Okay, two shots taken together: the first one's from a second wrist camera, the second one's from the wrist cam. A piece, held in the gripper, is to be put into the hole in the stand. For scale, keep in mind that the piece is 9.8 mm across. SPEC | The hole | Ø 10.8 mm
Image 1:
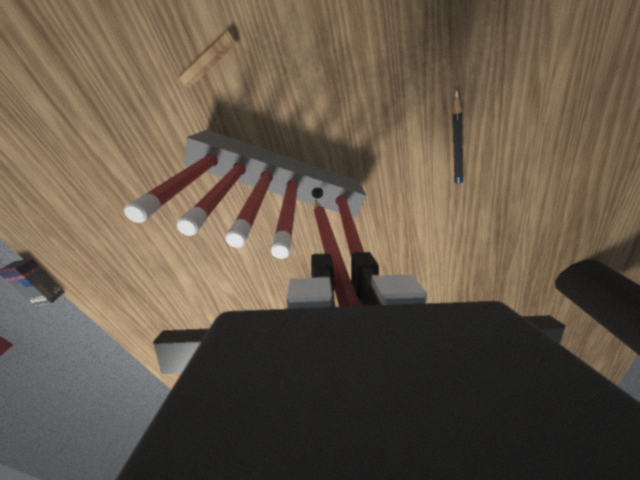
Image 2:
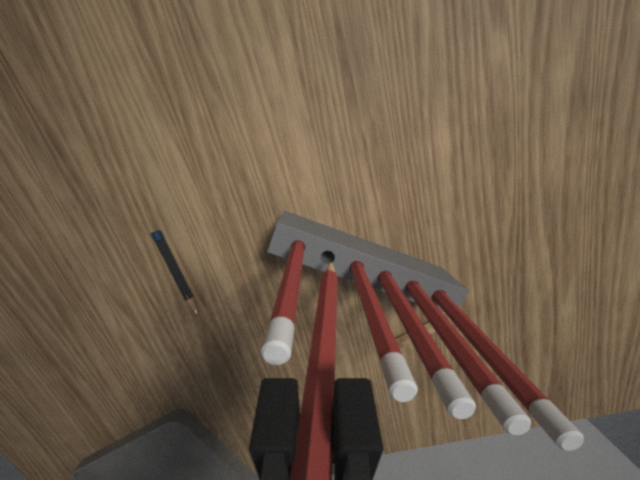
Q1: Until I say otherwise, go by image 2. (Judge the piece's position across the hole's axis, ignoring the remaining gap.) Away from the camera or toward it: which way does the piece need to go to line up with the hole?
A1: away
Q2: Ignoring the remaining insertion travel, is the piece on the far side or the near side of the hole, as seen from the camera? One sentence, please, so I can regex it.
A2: It is on the near side.
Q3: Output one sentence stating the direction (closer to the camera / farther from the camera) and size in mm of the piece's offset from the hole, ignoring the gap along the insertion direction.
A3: The piece is 1.6 mm closer to the camera.
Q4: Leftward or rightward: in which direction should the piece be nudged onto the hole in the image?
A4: Leftward
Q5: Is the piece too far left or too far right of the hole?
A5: right
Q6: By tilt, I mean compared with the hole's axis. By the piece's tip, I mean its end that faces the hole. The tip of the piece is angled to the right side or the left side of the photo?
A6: It is angled to the right side.
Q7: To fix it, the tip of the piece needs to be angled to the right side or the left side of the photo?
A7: It needs to be angled to the left side.
